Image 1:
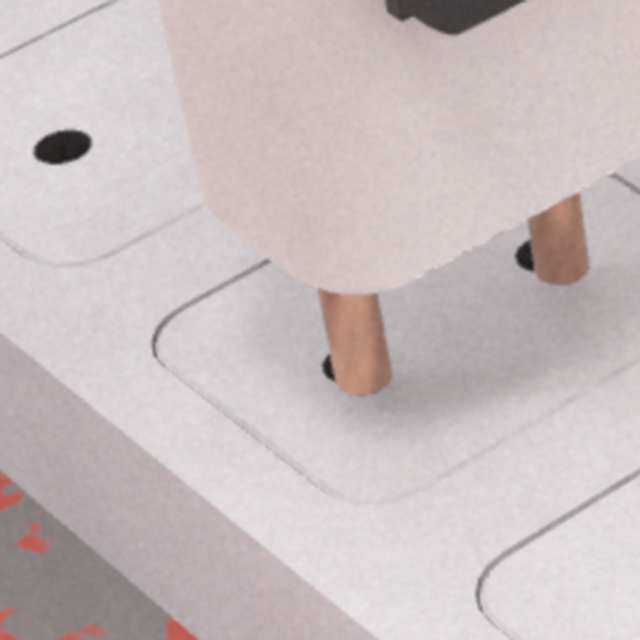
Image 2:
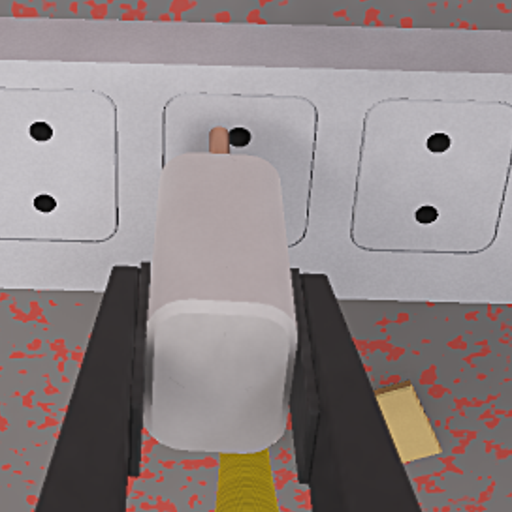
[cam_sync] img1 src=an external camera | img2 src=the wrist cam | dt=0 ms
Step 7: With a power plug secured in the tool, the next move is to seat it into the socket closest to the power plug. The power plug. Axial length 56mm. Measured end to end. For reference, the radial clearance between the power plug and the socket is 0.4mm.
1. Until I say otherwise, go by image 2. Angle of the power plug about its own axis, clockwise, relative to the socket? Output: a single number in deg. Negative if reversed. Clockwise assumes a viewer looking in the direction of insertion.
1
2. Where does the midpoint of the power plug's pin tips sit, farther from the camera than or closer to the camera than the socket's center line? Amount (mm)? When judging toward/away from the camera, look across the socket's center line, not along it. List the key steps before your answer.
Image 2: tip at [216, 171], socket at [237, 173]
Image 1: tip at [465, 326], socket at [451, 307]
Let g be the gap along the axis, d the offset away from image 2's camera, and s the offset to the right in image 2
s ≈ -4.4 mm
In image 2 it looks -0.8 mm out along the axis: 0.6 g + 0.8 d + 0.01 s = -0.8
In image 1 it looks 0.8 mm across the axis (right is positive): 0.82 d - 0.58 s = 0.8
Solving: g = 1.6 mm, d = -2.1 mm
Final answer: closer, 2.1 mm
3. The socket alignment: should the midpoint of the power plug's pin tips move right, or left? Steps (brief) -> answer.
Tip at [216, 171], socket at [237, 173]
Gap along the axis ≈ 1.6 mm
Pushed straight in, it lands at [216, 166]
Its miss has a component of 20.3 px left
Scale that way ≈ 4.64 px/mm
Offset = 20.3 / 4.64 = 4.4 mm
Final answer: right
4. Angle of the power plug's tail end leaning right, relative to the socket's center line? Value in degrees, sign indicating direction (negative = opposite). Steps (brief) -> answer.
Tip at [216, 171]
50 mm back along its center line: [218, 355]
If it were straight, that would be at [221, 355]
The difference has a component of 3.1 px left
At about 6.11 px/mm, that's 3.1 / 6.11 = 0.5 mm
Its tail end leans asin(0.5 / 50) = 1° that way, so its tip points right
Final answer: -1
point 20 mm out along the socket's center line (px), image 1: [414, 96]
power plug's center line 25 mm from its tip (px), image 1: [420, 57]
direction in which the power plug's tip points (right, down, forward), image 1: [0.07, 0.74, 0.67]
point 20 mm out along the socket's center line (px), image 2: [240, 235]
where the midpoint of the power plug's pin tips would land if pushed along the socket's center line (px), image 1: [468, 342]
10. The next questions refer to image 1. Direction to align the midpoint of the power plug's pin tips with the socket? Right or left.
left
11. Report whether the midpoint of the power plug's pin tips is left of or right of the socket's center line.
right
